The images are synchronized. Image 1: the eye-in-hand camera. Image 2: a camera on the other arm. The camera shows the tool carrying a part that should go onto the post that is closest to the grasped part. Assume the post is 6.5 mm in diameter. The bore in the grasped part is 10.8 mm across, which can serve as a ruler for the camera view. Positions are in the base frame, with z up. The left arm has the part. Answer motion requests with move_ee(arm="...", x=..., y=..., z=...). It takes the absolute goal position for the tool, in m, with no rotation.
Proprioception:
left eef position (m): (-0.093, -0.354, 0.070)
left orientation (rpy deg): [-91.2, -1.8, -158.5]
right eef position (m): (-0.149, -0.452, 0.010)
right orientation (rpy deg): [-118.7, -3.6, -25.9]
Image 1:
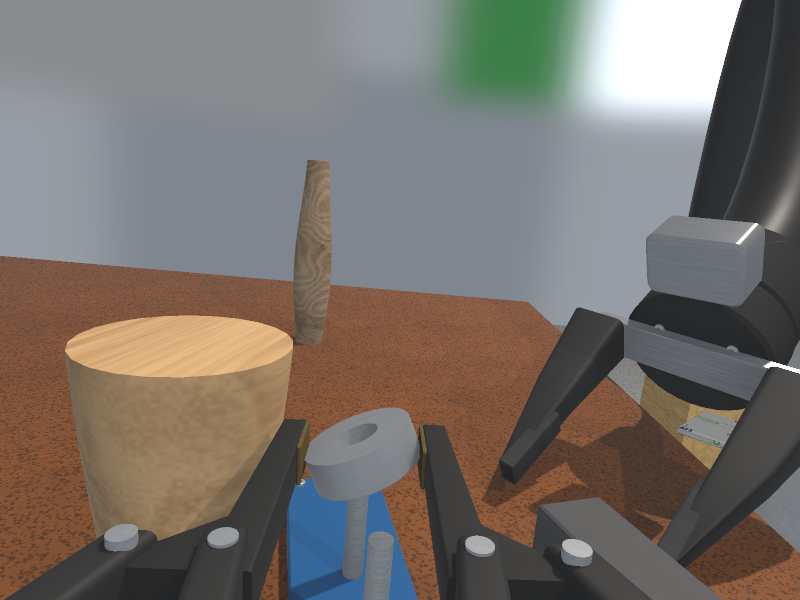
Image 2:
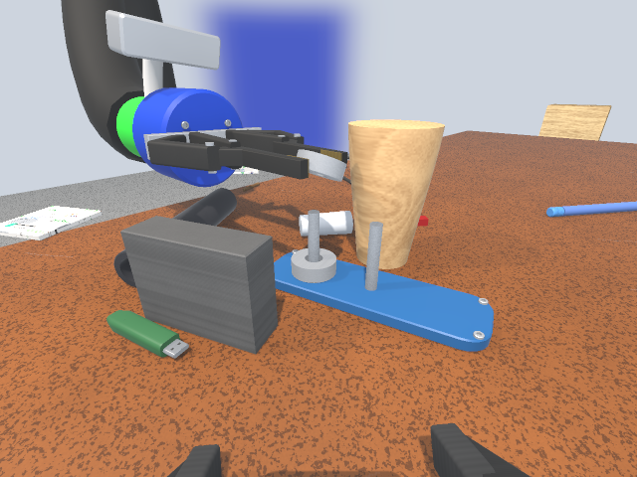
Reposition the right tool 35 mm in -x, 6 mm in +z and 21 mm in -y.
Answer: move_ee(arm="right", x=-0.184, y=-0.473, z=0.016)
